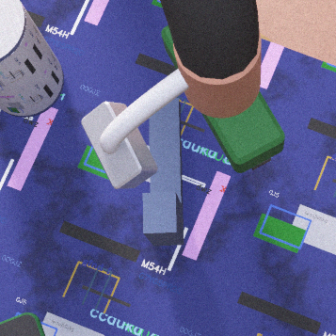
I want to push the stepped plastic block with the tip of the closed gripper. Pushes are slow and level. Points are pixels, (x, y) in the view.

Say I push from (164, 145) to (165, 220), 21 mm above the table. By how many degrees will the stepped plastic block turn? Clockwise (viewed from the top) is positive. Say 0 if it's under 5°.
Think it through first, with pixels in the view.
In the view, it goes mostly down.
The center of mass is at (164, 189).
The push's line passes through the center of mass.
Pushing down, through the center of mass, slides it with almost no turn.
Answer: 0
